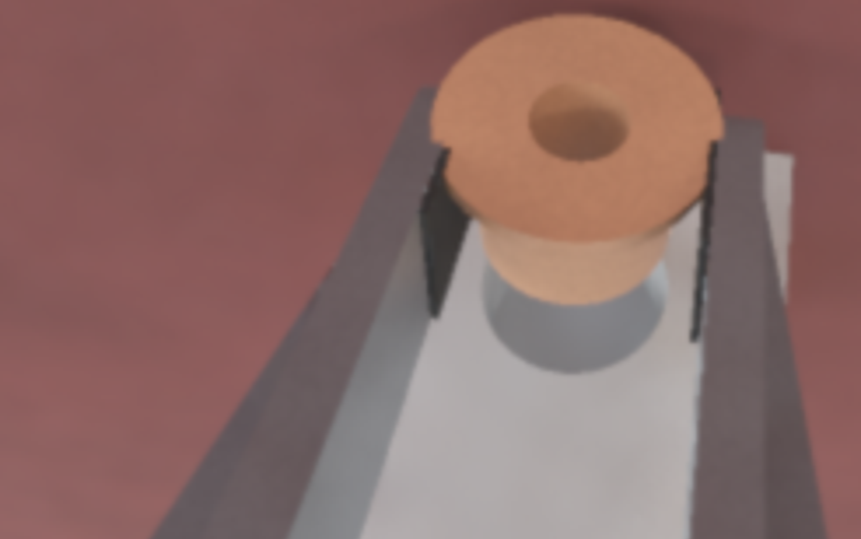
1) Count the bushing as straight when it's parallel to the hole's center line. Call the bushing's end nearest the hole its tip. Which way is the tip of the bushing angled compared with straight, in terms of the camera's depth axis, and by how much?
Toward the camera, 6°
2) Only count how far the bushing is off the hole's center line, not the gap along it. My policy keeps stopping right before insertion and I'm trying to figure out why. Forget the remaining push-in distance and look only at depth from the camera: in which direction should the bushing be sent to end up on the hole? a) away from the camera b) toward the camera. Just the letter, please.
b
